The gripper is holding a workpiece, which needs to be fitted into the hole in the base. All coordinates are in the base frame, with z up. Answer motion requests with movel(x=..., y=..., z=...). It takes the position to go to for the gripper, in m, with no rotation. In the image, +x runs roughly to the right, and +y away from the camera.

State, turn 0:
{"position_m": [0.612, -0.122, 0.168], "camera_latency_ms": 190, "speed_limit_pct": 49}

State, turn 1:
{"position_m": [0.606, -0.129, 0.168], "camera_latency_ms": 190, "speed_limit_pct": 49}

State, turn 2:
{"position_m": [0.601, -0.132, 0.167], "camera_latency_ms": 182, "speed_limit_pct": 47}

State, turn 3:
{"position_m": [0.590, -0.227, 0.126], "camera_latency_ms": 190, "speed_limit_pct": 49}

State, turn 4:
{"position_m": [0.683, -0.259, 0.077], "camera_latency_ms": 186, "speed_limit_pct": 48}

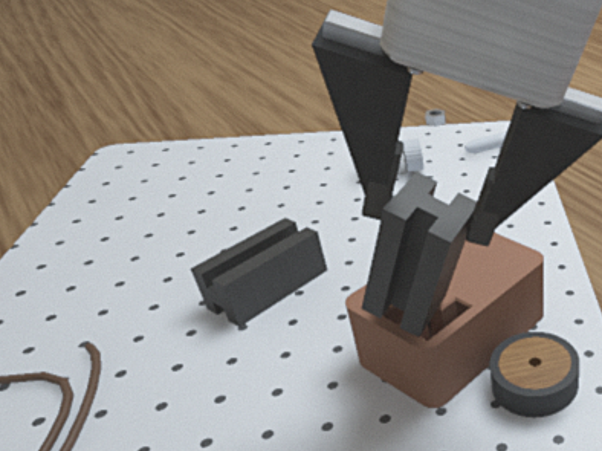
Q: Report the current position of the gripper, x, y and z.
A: [0.683, -0.259, 0.077]
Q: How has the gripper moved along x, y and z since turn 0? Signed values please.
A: [0.071, -0.137, -0.091]
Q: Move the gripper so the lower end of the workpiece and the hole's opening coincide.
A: movel(x=0.692, y=-0.257, z=0.070)
